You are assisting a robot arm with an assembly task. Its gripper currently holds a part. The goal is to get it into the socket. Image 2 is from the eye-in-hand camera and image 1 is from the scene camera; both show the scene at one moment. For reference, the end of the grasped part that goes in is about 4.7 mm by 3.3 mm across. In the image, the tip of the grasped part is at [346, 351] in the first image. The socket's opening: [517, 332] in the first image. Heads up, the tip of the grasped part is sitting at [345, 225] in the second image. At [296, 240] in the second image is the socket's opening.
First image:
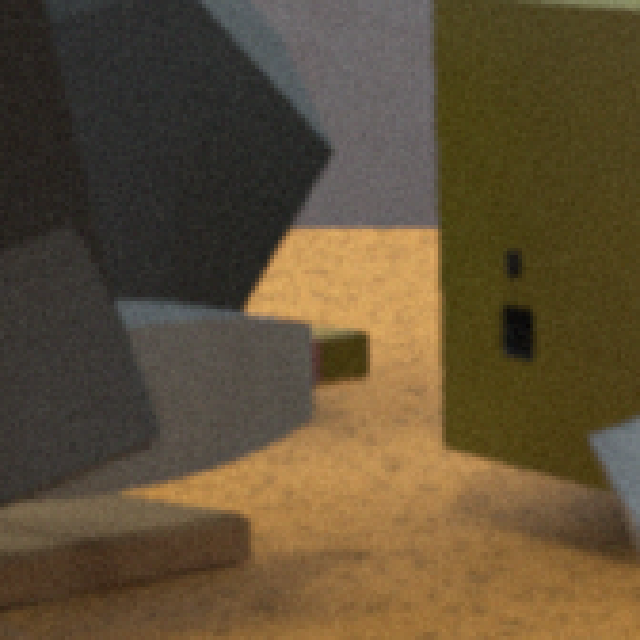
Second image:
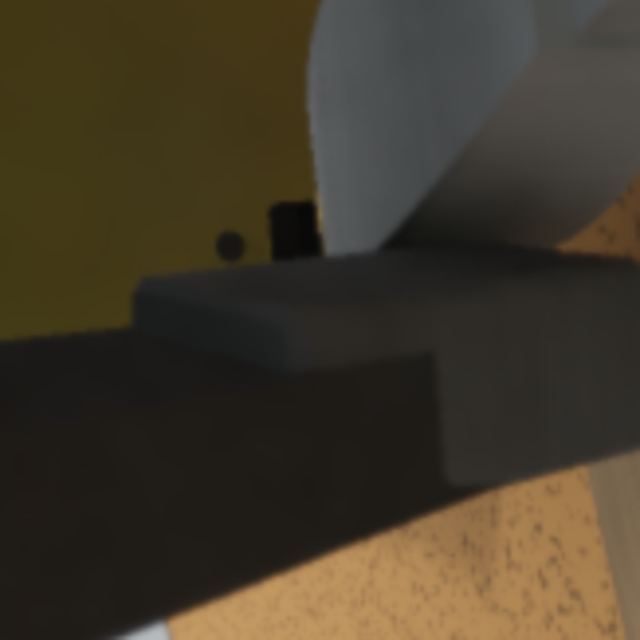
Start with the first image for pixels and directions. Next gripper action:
Swing the part's rear end 2 deg up in the image and 16 deg away from the camera, pivoting on its tip. Move the part 1.1 mm away from the camera. Then push it straight in.

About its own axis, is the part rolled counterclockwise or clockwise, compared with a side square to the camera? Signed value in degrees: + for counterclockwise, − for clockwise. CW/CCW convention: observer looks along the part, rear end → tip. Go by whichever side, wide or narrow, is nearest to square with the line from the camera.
-11
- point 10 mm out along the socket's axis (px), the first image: [378, 347]
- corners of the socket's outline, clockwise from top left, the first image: [499, 301], [534, 308], [535, 363], [501, 355]
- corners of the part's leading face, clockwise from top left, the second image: [313, 188], [366, 185], [377, 263], [324, 267]
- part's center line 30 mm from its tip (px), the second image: [517, 30]
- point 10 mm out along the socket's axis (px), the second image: [336, 243]
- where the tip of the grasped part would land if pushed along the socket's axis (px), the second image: [293, 224]
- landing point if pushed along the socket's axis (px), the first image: [524, 332]
